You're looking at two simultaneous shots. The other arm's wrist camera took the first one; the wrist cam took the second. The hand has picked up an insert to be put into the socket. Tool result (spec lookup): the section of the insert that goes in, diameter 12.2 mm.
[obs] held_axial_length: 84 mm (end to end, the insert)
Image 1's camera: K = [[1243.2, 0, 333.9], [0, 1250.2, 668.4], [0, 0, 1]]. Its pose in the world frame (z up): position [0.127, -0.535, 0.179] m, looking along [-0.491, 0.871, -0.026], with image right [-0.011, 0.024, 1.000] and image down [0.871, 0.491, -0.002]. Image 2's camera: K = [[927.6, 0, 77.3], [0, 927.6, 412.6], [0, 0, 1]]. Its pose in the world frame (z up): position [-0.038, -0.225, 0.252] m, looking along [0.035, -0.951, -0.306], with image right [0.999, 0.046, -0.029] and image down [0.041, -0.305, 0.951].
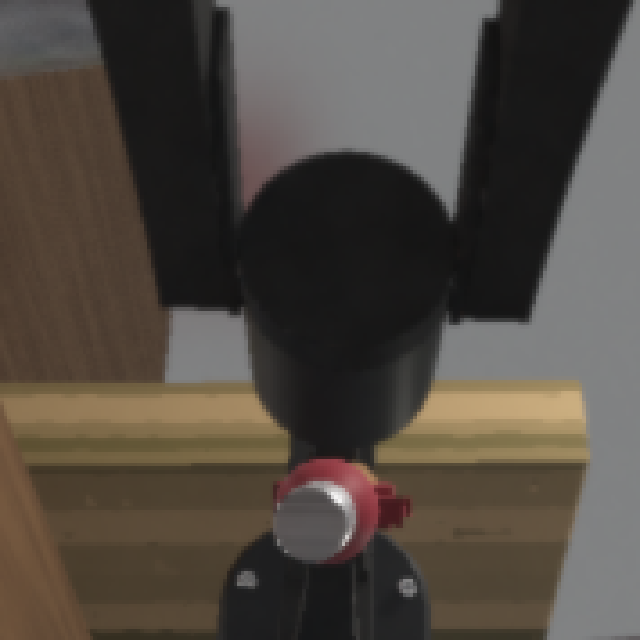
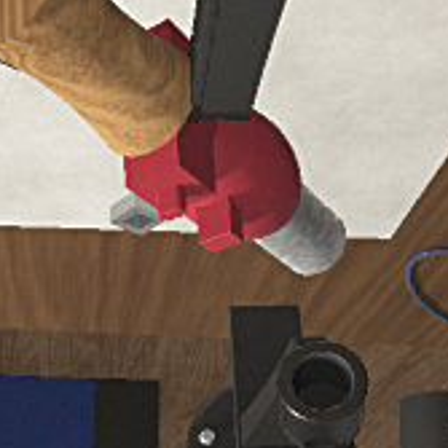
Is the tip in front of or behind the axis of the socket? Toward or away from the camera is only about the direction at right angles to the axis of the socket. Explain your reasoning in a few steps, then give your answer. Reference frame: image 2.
Image 2: tip at [315, 243], socket at [322, 380]
Image 1: tip at [310, 524], socket at [342, 365]
Let g be the gap along the axis, d the offset away from image 2's camera, and s the offset to the right in image 2
s ≈ -1.9 mm
In image 2 it looks 24.8 mm out along the axis: 0.37 g + 0.93 d + 0.01 s = 24.8
In image 1 it looks 24.6 mm out along the axis: 0.46 g + 0.09 d + 0.89 s = 24.6
Solving: g = 56.3 mm, d = 4.3 mm
So: Behind

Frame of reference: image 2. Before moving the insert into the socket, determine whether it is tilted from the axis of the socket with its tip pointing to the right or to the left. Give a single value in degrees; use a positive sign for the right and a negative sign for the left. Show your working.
Tip at [315, 243]
50 mm back along its center line: [167, 118]
If it were straight, that would be at [317, 52]
The difference has a component of 151.0 px to the left
At about 7.43 px/mm, that's 151.0 / 7.43 = 20.3 mm
Its rear end leans asin(20.3 / 50) = 24° that way, so its tip points to the right
So: 24

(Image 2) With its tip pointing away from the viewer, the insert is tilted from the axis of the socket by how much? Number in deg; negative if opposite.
7
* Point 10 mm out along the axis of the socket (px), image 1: [341, 404]
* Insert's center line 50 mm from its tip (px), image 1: [334, 505]
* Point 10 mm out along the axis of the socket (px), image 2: [322, 364]
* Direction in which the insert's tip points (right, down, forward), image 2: [0.61, 0.21, 0.76]
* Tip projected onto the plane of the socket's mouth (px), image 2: [314, 364]
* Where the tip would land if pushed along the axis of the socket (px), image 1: [306, 351]
